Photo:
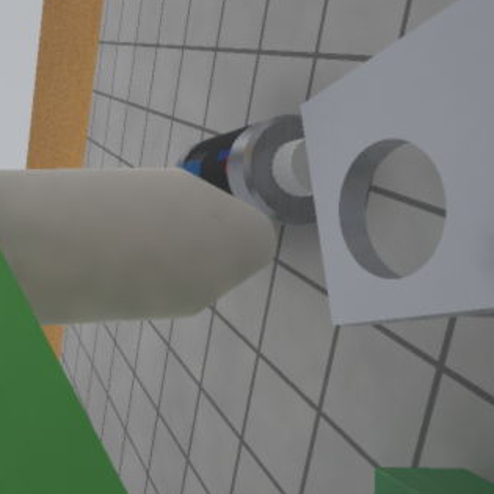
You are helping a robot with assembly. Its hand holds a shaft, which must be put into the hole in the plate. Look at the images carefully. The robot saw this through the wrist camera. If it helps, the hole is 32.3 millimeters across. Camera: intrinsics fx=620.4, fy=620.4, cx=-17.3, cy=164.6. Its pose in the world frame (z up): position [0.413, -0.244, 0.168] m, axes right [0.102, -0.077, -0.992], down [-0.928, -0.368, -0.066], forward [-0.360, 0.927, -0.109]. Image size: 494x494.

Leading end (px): [259, 239]
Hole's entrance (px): [386, 208]
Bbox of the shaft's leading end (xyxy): [243, 211, 276, 267]
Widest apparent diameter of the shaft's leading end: 56 px
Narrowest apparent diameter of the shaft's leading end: 32 px
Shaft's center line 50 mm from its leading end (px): [36, 246]
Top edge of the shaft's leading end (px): [258, 211]
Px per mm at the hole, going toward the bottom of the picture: 4.3
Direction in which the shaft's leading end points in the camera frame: [0.99, -0.01, 0.15]
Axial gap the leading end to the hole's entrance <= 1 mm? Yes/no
No
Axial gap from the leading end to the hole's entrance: 33 mm
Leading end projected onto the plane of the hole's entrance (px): [397, 246]
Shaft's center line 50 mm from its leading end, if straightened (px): [34, 226]
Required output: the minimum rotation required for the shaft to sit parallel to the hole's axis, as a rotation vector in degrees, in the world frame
[-4, 3, 0]
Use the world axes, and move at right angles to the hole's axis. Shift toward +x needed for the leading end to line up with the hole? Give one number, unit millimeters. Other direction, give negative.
6
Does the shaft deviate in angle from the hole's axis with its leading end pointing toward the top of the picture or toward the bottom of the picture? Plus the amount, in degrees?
Up, 5 degrees
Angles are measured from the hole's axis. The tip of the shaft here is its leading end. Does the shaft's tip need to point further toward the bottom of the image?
Yes
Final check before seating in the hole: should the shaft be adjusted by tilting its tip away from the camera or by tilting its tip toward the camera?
It should be adjusted by tilting its tip 2° toward the camera.
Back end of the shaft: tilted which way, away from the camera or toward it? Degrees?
Toward the camera, 2°
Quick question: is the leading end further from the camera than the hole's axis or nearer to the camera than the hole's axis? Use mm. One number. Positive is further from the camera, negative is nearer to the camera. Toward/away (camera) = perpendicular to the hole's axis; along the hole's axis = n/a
-3
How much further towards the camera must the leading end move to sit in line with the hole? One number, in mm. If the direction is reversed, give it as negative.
-3
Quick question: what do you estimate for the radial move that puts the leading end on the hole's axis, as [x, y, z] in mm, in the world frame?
[6.4, 6.7, 0.0]
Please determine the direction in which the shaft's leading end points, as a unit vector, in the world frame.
[0.06, 0.07, -1.00]
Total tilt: 5 degrees
